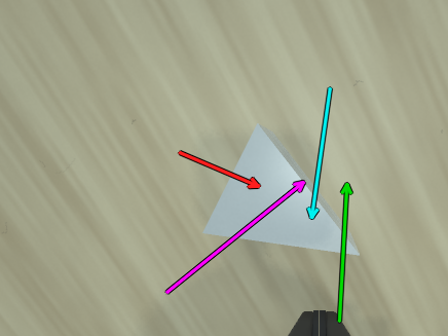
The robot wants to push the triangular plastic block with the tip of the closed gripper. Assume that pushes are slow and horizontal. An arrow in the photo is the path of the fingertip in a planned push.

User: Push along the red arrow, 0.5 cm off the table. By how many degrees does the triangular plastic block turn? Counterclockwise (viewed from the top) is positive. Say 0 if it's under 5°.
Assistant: 0
